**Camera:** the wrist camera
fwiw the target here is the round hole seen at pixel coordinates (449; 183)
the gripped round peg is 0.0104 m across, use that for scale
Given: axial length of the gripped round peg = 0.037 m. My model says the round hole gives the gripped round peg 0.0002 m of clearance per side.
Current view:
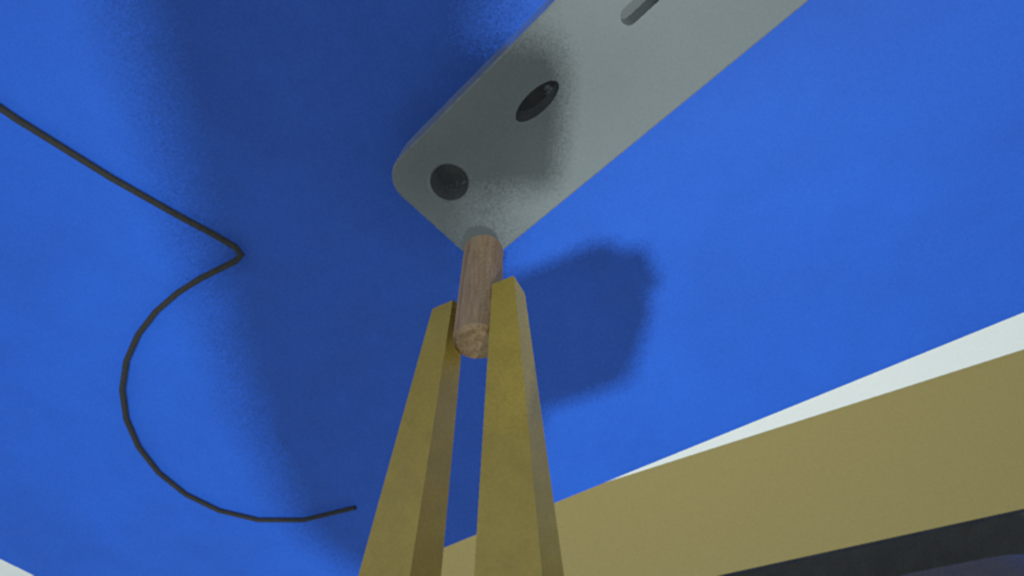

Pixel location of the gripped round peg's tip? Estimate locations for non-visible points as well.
(483, 249)

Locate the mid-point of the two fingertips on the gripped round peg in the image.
(478, 298)

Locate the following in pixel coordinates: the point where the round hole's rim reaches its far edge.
(445, 200)

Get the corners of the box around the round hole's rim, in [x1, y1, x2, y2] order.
[429, 164, 468, 201]

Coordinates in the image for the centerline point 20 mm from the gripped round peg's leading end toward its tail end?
(480, 296)

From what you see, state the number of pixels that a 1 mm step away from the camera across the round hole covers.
3.4

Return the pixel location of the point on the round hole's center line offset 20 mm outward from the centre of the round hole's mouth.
(439, 214)

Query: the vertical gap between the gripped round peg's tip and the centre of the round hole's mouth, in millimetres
16

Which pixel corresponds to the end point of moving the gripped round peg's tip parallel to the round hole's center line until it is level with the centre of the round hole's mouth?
(487, 223)

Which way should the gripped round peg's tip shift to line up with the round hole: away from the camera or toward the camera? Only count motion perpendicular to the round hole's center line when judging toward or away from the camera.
toward

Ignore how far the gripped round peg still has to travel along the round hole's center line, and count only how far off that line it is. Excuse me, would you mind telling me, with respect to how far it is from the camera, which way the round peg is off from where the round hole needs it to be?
Too far from the camera

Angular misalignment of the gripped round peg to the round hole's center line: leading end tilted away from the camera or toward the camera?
toward

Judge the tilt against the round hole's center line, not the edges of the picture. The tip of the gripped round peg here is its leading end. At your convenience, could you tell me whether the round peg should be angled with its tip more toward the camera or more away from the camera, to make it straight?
Away

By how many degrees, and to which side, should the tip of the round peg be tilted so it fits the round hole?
2° to the right
